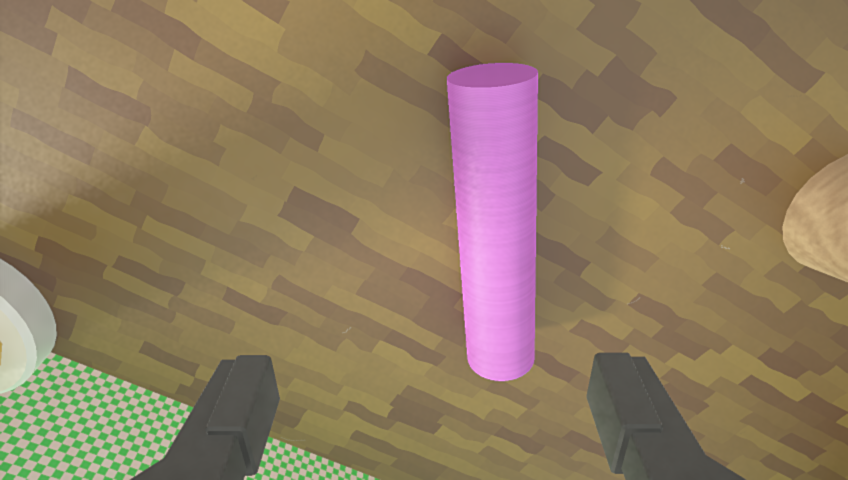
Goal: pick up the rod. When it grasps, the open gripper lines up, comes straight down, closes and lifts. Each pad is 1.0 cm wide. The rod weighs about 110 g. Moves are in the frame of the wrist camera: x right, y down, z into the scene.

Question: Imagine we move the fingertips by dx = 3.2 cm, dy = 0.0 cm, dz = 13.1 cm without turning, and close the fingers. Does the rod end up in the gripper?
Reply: No
